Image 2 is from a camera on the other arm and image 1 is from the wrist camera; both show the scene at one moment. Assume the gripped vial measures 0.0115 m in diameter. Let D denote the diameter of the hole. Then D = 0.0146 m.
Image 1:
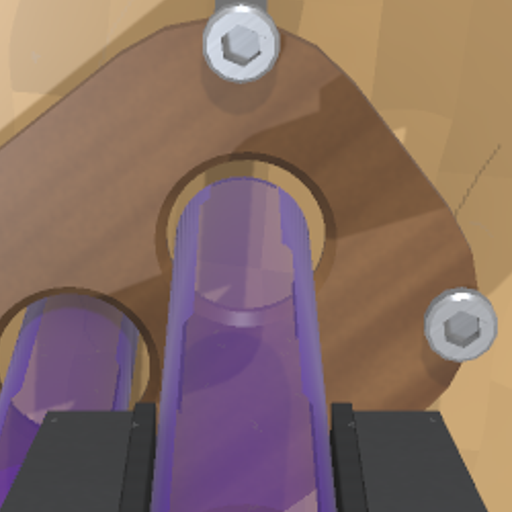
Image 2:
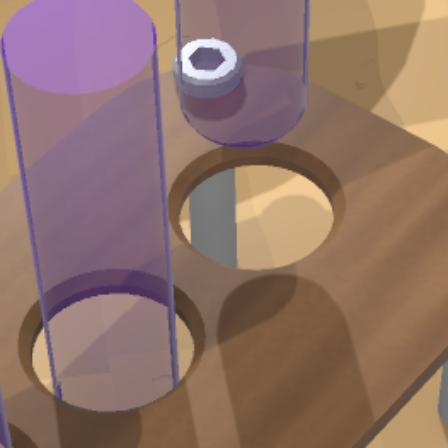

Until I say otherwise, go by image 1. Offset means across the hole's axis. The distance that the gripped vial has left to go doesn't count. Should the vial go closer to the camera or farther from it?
Farther

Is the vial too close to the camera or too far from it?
Too close

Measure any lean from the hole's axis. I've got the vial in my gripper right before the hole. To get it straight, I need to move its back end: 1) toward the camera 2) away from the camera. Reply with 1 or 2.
1

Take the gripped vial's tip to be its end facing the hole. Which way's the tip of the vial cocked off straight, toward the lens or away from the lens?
Toward

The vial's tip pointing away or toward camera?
toward
